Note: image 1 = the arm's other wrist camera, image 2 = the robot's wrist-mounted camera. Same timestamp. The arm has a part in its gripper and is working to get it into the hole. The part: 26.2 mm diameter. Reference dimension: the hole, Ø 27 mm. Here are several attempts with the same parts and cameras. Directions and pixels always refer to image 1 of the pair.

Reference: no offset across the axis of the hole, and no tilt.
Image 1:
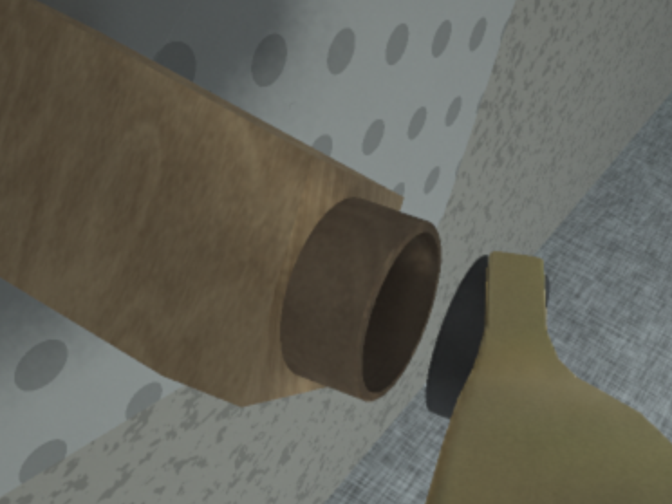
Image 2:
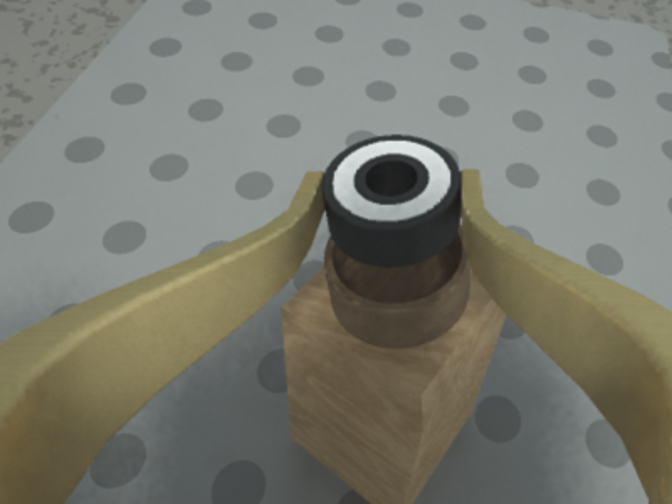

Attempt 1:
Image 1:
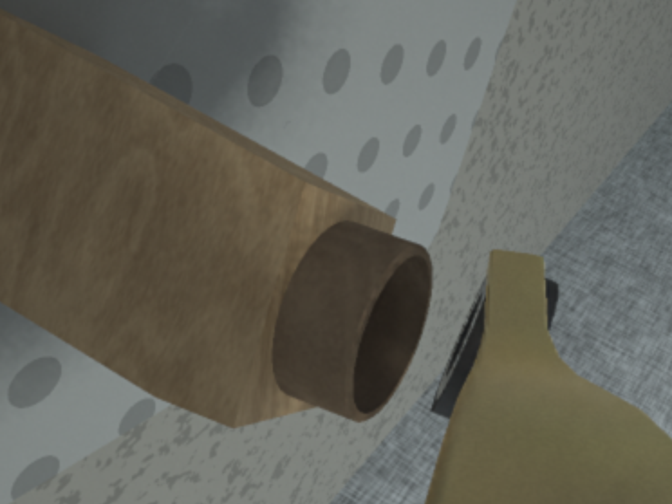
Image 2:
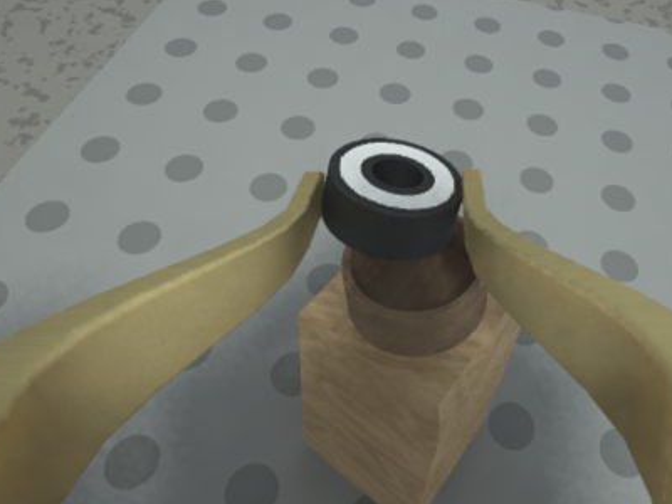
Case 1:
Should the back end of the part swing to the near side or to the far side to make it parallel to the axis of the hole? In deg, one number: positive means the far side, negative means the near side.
-17
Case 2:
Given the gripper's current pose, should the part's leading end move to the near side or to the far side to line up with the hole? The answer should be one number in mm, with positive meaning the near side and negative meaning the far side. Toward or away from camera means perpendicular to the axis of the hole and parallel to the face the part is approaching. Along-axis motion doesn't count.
-2.9
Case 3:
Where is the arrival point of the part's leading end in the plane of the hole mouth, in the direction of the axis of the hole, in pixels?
(397, 309)

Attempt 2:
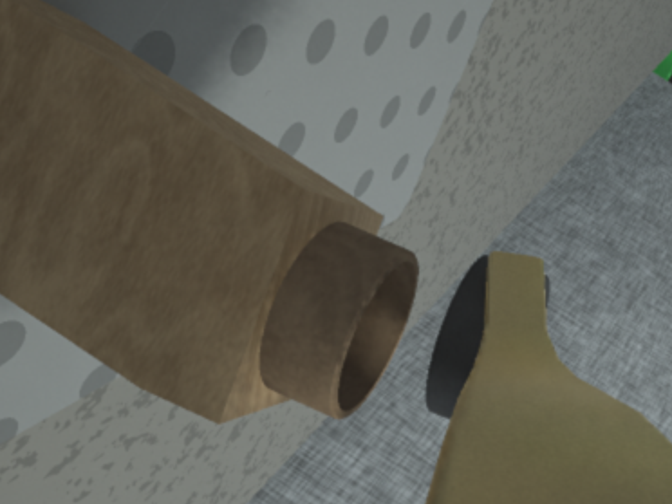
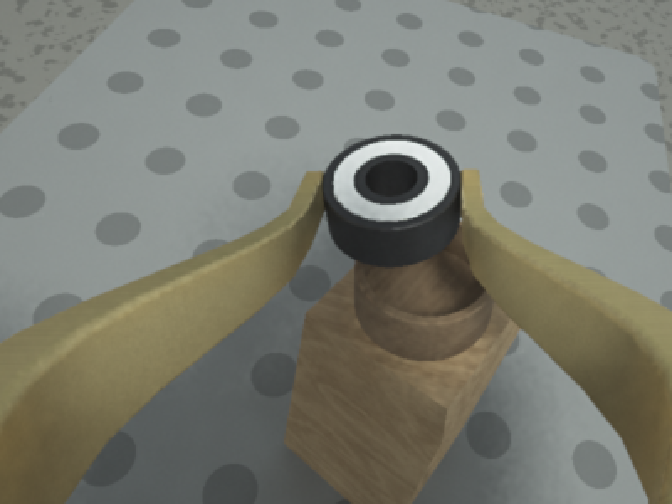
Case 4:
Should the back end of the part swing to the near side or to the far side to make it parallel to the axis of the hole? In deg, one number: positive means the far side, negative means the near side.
5
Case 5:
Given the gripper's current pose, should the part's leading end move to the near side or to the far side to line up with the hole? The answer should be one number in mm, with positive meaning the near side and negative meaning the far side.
-5.0
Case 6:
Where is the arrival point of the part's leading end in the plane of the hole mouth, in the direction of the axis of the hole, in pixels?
(385, 301)

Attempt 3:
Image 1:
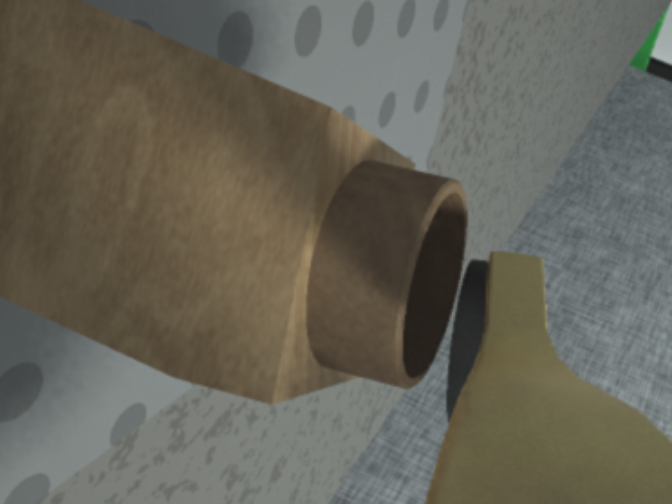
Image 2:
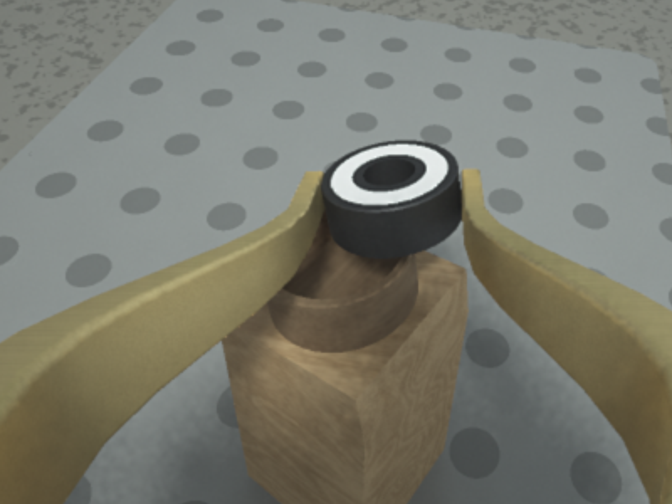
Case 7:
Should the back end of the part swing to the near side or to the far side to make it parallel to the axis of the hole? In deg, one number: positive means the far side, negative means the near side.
-4
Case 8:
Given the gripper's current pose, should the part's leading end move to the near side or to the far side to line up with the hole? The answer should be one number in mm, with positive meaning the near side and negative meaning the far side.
10.3
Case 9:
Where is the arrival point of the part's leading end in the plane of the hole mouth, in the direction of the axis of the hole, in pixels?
(440, 337)

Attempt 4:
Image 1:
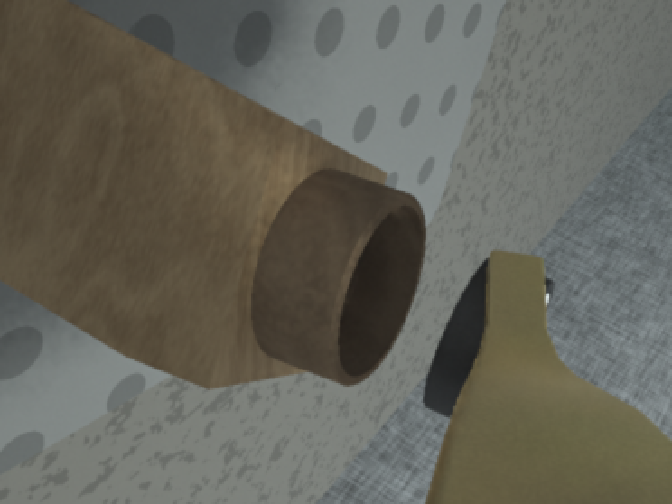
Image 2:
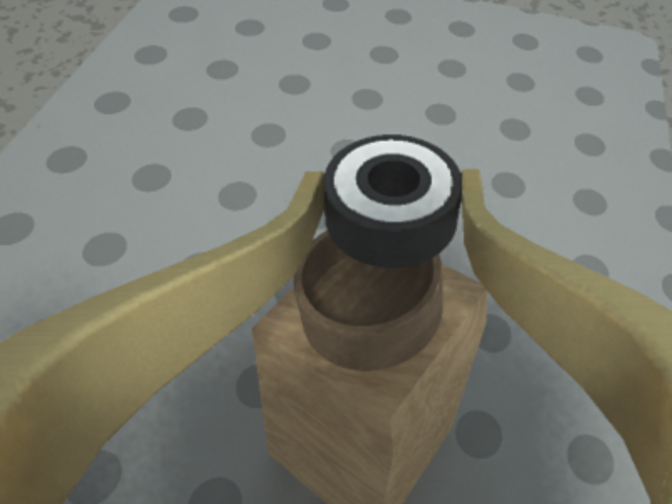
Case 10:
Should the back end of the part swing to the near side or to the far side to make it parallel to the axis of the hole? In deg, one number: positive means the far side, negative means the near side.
-3
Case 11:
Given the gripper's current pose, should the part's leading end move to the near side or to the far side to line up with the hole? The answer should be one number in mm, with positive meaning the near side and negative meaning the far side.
6.4
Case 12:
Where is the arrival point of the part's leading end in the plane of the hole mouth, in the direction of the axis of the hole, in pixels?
(393, 307)

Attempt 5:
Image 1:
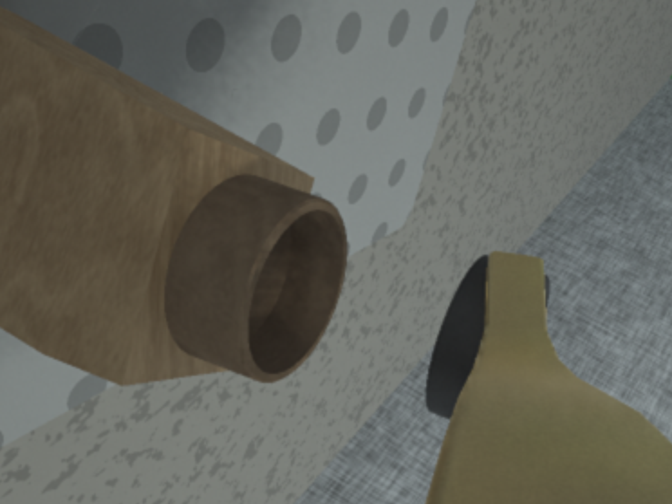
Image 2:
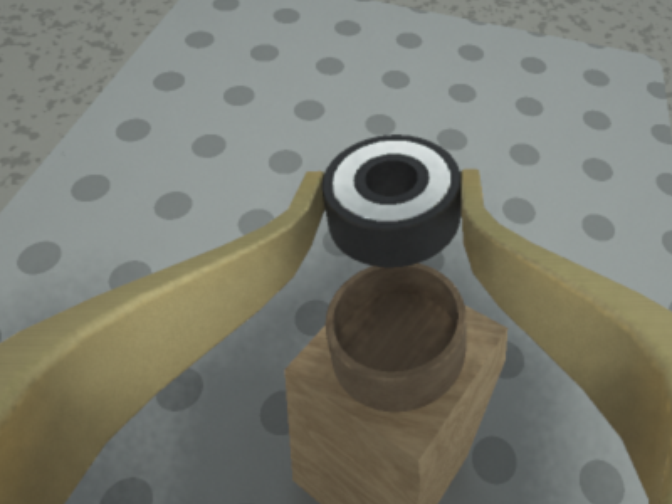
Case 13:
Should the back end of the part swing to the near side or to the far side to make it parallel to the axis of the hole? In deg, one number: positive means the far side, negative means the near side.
0
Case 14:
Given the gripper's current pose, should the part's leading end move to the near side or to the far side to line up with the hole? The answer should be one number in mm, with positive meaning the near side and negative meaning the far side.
4.2
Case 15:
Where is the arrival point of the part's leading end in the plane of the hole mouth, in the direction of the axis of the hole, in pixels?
(316, 282)
